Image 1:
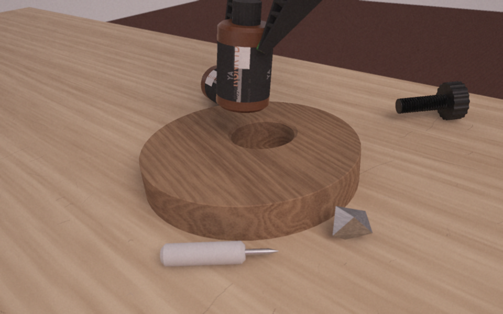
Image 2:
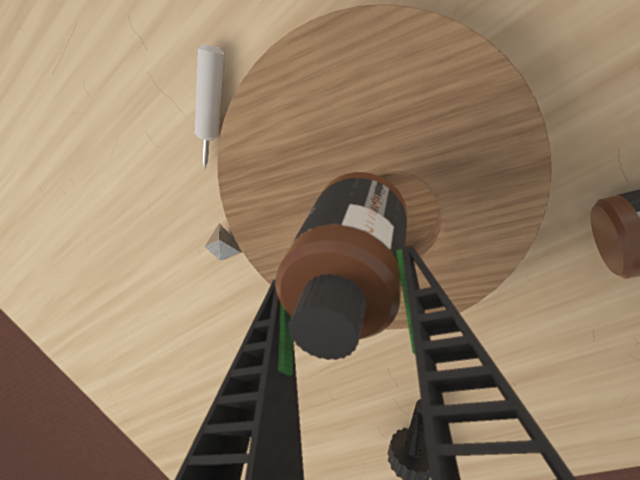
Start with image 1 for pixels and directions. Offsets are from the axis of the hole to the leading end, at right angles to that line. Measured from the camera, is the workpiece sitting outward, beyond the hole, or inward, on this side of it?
Inward

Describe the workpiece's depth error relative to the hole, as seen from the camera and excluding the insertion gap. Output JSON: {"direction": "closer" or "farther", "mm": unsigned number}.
{"direction": "closer", "mm": 11}

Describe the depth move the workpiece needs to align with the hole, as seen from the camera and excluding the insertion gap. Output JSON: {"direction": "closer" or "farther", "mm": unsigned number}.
{"direction": "farther", "mm": 11}

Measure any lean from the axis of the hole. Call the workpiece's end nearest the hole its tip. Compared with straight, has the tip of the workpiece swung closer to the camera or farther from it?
closer

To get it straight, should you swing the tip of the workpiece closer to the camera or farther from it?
farther

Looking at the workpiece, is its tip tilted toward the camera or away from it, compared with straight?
toward

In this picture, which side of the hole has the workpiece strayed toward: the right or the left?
It has strayed toward the left.

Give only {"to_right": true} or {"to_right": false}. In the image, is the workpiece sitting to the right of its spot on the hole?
{"to_right": false}

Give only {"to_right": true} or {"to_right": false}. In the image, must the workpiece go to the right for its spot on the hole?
{"to_right": true}

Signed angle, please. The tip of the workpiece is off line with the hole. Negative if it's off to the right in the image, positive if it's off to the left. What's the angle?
7°
